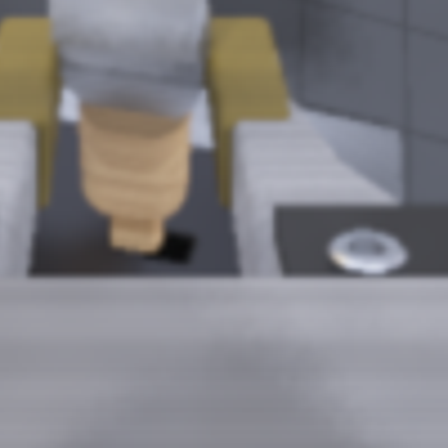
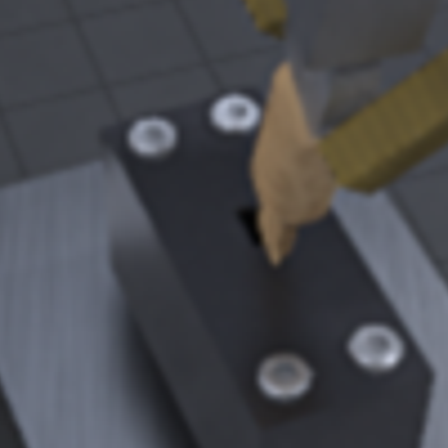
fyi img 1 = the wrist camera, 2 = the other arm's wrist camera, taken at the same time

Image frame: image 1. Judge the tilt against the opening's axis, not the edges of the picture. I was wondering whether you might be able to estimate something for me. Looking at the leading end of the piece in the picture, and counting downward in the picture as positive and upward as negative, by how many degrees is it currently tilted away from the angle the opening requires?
+3.3°

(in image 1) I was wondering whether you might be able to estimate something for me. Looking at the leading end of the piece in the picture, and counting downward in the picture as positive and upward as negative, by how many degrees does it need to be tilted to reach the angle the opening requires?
-3.3°

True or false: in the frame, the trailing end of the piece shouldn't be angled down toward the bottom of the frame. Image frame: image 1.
False

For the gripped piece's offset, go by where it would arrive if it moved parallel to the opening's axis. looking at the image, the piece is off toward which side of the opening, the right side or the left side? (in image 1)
the left side

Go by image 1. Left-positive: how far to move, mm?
-4.4 mm

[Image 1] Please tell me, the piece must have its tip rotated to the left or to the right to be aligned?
To the left.

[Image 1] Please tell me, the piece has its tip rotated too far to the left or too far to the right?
Too far to the right.

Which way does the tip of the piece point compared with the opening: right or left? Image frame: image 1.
Right
